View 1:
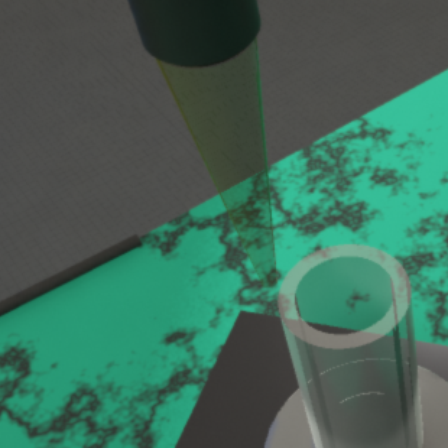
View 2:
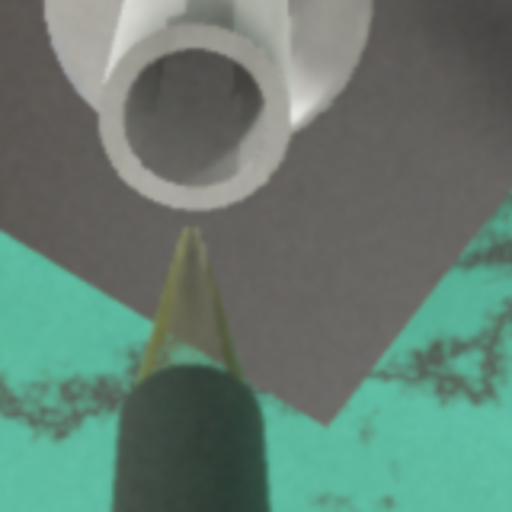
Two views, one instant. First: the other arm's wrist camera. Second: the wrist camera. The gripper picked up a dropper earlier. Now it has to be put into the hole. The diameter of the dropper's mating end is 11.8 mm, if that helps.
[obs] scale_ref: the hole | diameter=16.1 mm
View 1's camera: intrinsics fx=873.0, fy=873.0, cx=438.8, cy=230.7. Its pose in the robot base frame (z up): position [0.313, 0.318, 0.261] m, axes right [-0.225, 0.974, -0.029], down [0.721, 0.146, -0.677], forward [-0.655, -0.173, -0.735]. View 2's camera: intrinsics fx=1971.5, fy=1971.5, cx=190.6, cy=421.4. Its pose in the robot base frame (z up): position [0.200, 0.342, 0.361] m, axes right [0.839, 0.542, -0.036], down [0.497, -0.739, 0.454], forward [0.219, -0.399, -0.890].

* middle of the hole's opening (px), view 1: [344, 293]
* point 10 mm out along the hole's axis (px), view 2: [191, 148]
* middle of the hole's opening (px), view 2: [195, 118]
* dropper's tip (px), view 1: [269, 282]
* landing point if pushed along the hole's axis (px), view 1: [277, 312]
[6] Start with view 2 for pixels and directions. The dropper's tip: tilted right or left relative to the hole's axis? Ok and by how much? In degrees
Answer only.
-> left, 2°
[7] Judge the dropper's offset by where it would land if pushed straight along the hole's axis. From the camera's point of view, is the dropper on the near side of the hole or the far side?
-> The far side.
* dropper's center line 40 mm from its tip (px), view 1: [213, 74]
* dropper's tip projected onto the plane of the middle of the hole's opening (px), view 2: [193, 211]
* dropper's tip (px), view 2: [191, 236]
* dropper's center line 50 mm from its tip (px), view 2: [191, 448]
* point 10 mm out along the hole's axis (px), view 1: [337, 252]
